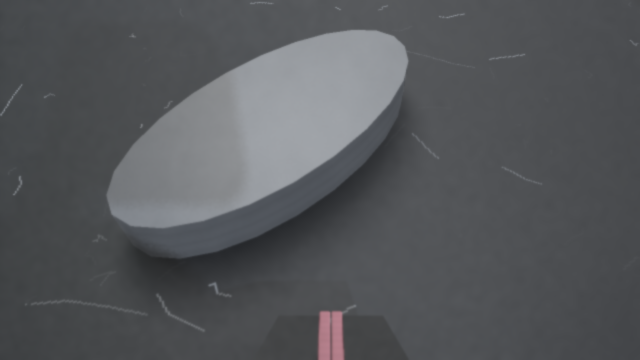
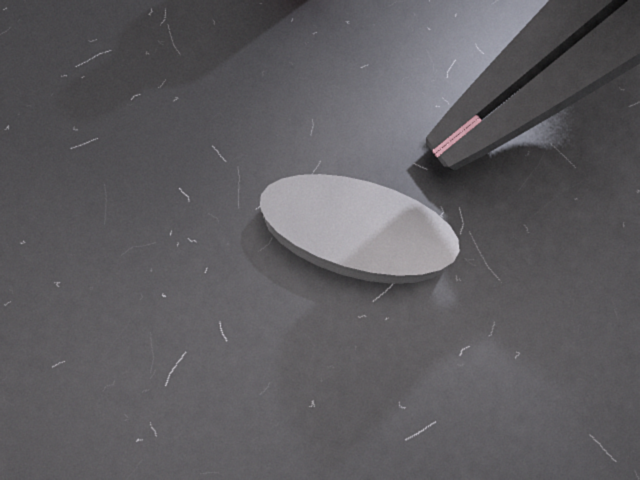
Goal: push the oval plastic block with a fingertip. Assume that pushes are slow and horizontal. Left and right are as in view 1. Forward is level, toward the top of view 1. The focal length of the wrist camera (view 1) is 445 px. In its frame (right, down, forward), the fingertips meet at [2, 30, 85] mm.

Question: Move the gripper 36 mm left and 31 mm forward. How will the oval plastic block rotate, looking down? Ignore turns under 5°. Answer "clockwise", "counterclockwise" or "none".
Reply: clockwise

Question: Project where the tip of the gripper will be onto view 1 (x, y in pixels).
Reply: [176, 204]
